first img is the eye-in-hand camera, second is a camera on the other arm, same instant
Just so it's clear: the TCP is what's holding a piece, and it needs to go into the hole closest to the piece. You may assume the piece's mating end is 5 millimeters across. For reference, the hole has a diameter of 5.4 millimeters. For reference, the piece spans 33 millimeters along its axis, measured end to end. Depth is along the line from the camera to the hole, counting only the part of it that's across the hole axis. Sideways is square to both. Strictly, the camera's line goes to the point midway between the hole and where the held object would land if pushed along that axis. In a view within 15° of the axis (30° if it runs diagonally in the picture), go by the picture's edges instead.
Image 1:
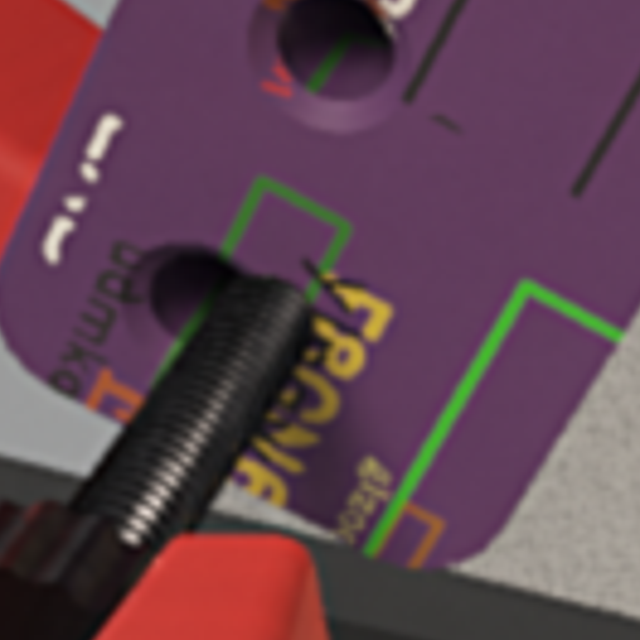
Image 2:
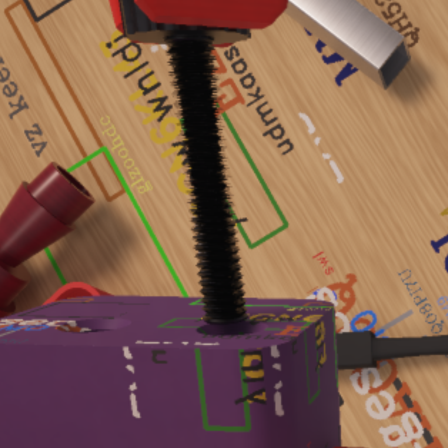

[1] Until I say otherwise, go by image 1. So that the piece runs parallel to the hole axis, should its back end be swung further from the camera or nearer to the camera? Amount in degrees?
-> Further, 1.6 degrees
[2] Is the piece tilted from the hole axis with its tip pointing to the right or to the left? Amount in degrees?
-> Right, 1.0 degrees
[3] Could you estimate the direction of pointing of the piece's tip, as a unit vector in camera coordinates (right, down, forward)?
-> [0.08, -0.50, 0.86]
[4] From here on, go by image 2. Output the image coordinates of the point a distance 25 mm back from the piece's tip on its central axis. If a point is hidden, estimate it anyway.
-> (193, 73)
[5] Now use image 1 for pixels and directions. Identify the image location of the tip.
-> (268, 317)
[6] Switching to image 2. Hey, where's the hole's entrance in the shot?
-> (232, 328)
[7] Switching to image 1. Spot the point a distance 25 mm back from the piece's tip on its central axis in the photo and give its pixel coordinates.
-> (84, 589)
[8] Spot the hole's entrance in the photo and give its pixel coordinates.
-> (197, 312)
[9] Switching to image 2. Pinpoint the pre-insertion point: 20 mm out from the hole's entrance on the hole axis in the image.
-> (213, 128)
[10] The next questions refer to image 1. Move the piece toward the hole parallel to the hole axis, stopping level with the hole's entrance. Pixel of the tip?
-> (269, 315)
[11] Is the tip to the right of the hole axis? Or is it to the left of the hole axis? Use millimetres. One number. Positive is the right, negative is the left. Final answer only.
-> +2.9
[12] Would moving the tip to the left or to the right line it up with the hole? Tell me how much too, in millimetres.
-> Left, 2.9 mm
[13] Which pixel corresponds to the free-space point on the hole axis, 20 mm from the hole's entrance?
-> (47, 533)
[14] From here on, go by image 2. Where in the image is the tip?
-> (226, 319)
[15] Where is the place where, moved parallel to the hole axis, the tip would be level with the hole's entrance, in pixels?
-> (226, 321)
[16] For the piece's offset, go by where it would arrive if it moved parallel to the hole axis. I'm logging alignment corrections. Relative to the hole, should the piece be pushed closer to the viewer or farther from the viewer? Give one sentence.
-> It should be pushed closer to the viewer.
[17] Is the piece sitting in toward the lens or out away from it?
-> out
